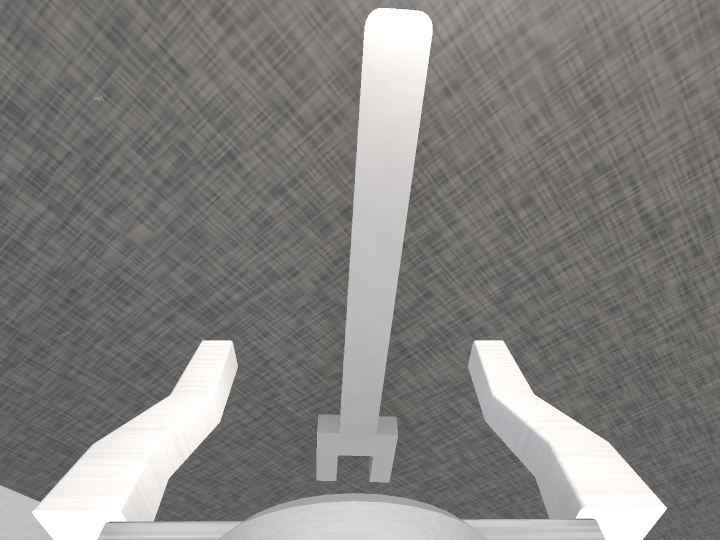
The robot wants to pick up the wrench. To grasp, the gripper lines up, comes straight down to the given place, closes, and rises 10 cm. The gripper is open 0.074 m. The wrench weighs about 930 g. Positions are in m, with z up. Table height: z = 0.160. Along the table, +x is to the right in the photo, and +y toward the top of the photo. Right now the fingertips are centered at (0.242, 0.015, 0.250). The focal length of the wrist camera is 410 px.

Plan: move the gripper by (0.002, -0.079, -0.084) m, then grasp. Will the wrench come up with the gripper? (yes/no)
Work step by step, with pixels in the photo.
Open fingertips: (295, 351) and (420, 351)
Their height above the table: 0.006 m
Way in: clear.
The fingers overlap it by 0.008 m from their tips.
Width at the pads: 0.024 m
Once gripped, the pads press on it head-on.
Weight: about 930 g
Center of mass: (366, 339), 0.010 m horizontally from the middle of where it's gripped
The pads can hold that.
Answer: yes

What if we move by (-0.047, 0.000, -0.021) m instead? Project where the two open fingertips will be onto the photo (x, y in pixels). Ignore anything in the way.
(115, 313) and (324, 313)

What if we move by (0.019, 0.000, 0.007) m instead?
(295, 370) and (539, 370)

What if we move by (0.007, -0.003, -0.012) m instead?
(266, 334) and (481, 334)

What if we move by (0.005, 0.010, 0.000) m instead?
(245, 329) and (491, 329)

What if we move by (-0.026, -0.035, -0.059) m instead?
(223, 319) and (376, 319)

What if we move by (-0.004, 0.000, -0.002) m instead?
(224, 351) and (456, 351)

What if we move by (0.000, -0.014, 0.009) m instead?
(235, 407) and (470, 406)

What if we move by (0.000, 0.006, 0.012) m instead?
(221, 368) and (483, 368)
